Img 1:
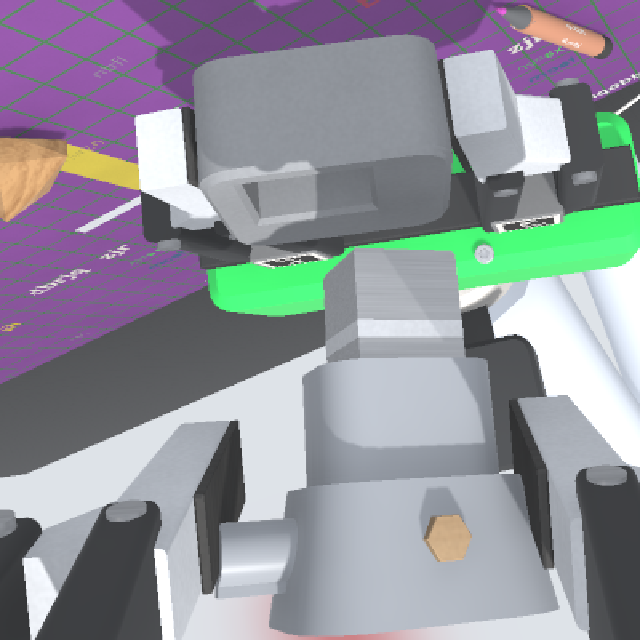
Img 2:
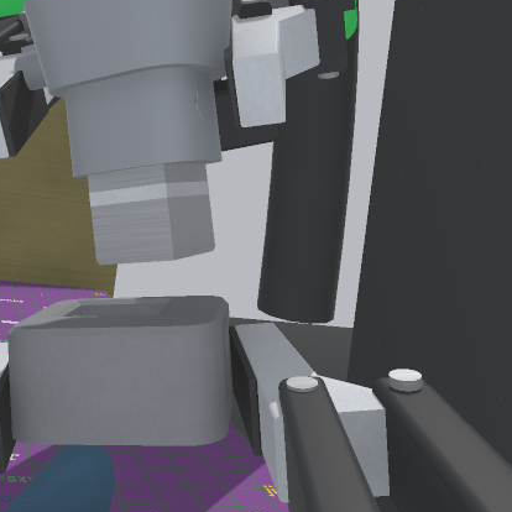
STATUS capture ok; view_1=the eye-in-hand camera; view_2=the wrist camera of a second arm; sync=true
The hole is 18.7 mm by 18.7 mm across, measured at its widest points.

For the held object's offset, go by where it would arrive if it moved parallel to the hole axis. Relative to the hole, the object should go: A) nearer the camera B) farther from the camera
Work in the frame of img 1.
A

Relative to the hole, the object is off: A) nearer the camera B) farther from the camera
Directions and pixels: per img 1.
B

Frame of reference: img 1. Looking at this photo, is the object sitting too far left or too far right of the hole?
It's sitting too far right.

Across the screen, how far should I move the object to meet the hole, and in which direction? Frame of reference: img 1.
10.7 mm to the left

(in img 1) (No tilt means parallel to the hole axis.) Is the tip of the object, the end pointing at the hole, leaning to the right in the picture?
Yes

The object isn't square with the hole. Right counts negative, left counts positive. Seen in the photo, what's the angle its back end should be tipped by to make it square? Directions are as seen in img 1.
-3°
